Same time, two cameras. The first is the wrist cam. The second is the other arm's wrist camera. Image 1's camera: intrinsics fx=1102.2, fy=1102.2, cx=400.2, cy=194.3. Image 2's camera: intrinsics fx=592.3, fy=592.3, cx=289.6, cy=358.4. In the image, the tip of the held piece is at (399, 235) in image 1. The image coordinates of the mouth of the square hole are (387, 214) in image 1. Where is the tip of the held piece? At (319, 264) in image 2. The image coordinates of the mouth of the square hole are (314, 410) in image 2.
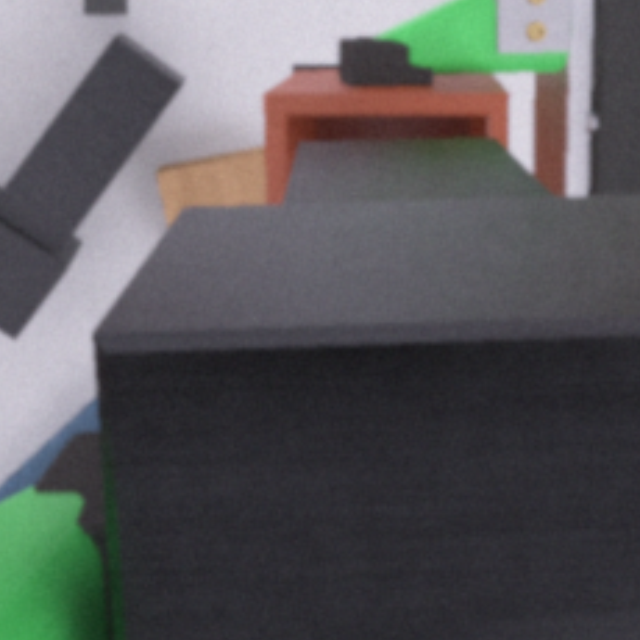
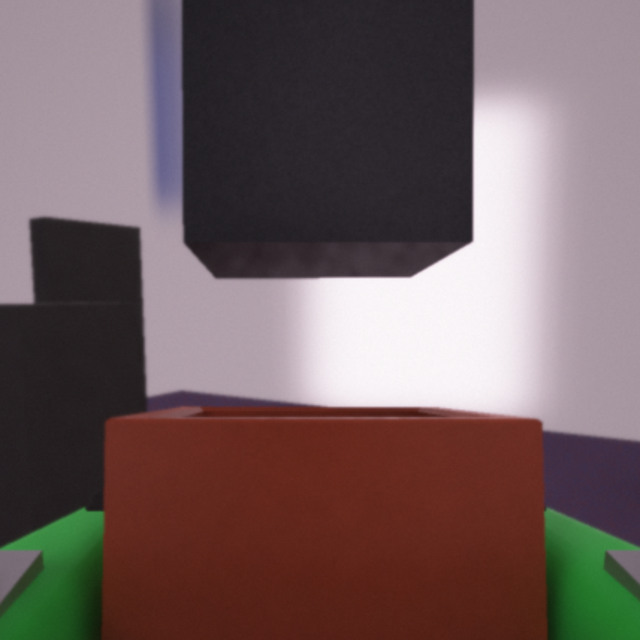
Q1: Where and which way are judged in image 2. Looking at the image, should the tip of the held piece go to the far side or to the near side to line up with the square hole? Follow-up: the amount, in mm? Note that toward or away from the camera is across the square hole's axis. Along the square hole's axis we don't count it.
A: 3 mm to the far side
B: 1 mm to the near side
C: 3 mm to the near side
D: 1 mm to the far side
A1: A

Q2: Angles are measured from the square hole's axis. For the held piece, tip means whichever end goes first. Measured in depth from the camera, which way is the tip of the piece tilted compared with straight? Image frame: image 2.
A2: Away from the camera

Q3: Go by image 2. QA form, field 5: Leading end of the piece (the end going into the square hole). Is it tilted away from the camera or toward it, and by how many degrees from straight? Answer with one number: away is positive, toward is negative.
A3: 3.6°

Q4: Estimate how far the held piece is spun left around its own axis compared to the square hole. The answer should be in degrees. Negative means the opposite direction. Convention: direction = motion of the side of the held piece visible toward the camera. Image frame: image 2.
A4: -0.8

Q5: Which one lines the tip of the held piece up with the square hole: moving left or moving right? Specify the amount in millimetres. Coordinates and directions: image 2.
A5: left, 1 mm

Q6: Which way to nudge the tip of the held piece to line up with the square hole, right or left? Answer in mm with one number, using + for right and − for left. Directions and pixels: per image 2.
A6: -1
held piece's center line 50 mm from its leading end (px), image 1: (417, 311)
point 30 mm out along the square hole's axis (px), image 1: (383, 247)
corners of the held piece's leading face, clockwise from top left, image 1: (299, 142), (495, 137), (495, 325), (306, 331)
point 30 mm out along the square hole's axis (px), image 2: (314, 225)
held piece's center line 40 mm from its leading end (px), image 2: (318, 7)
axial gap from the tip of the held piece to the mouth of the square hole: 23 mm
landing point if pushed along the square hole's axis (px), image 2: (319, 411)
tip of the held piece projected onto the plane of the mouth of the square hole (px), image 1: (401, 211)

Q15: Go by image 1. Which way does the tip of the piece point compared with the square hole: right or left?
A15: Left
